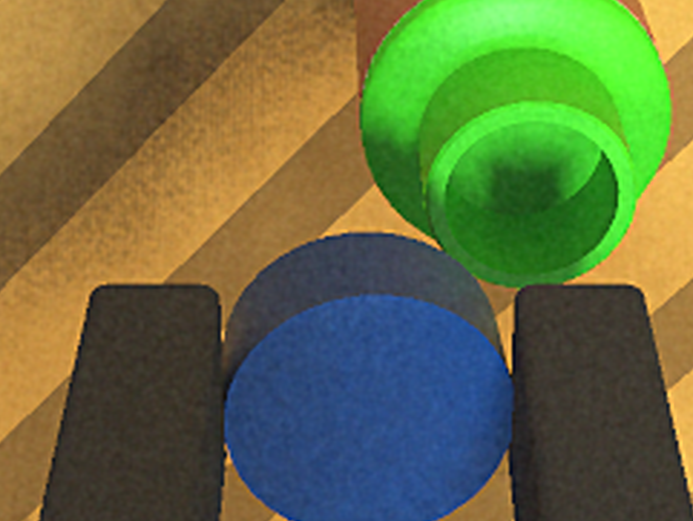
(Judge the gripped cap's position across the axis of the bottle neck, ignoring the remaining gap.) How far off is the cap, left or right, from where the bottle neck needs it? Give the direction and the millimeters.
21 mm left

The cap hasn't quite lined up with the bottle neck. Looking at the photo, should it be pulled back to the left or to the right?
It should be pulled back to the right.

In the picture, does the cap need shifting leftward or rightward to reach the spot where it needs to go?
It needs shifting rightward.

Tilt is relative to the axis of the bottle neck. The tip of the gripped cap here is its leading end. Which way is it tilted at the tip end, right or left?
left

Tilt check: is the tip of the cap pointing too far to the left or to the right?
left

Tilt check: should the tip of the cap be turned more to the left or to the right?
right
